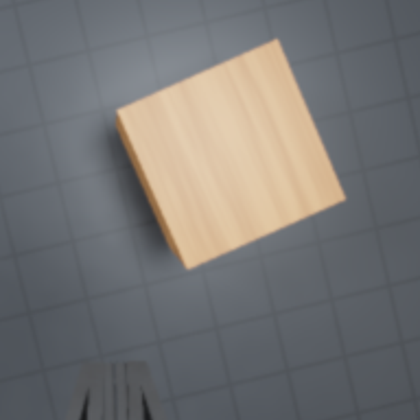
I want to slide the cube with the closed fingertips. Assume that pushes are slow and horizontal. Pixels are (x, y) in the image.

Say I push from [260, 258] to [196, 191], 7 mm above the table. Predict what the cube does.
It slides, and turns clockwise by about 20° (seen from above).
